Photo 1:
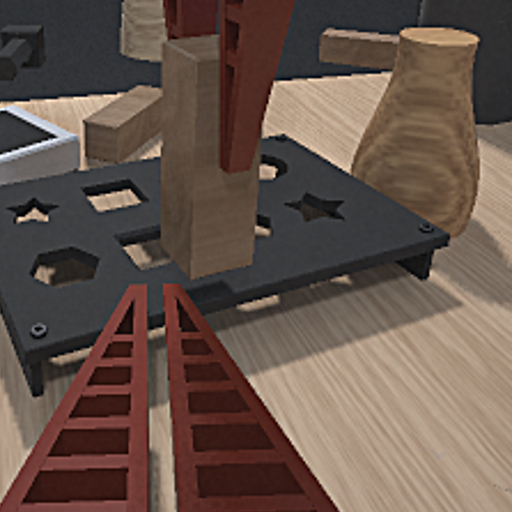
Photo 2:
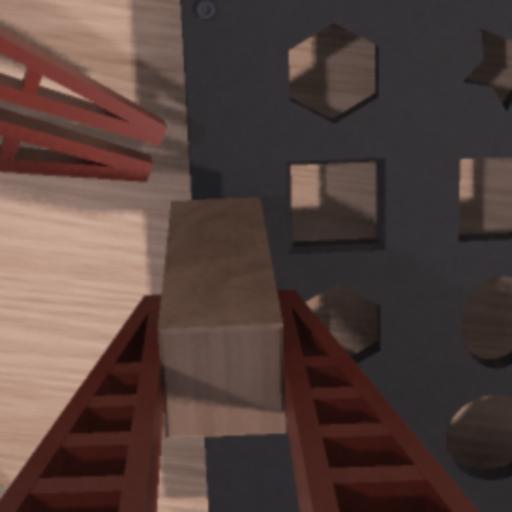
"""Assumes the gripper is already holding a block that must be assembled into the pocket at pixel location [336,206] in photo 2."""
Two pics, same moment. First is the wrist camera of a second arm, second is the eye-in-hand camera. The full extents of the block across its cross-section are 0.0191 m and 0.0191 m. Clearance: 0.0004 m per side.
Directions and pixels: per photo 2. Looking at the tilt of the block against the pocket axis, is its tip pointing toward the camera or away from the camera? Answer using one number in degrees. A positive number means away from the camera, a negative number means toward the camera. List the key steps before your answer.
Tip at (217, 239)
50 mm back along its center line: (221, 350)
If it were straight, that would be at (221, 350)
The difference has a component of 0.0 px toward the camera
At about 5.45 px/mm, that's 0.0 / 5.45 = 0.0 mm
Its back end leans asin(0.0 / 50) = 0° that way
Answer: 0
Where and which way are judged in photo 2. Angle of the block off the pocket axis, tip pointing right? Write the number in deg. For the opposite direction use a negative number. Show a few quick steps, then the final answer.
Tip at (217, 239)
50 mm back along its center line: (221, 350)
If it were straight, that would be at (221, 350)
The difference has a component of 0.0 px left
At about 6.0 px/mm, that's 0.0 / 6.0 = 0.0 mm
Its back end leans asin(0.0 / 50) = 0° that way
Answer: 0
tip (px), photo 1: (205, 255)
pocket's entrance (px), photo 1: (157, 244)
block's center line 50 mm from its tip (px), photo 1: (212, 86)
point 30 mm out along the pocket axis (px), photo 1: (158, 159)
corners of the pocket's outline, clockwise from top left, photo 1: (117, 236), (171, 224), (199, 253), (141, 267)
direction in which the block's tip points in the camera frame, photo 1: [0.00, 0.91, 0.42]
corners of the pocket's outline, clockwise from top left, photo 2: (291, 167), (379, 163), (379, 245), (293, 249)
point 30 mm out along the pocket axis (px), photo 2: (357, 257)
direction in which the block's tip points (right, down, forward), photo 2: [0.00, -0.25, 0.97]
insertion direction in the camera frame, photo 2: [0.00, -0.25, 0.97]
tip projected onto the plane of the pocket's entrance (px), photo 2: (216, 221)
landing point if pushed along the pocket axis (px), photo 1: (203, 288)
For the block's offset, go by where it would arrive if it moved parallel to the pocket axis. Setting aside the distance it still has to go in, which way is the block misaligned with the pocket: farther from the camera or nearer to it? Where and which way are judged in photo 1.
Nearer
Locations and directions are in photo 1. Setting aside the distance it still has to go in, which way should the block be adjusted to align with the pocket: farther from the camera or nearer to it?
Farther
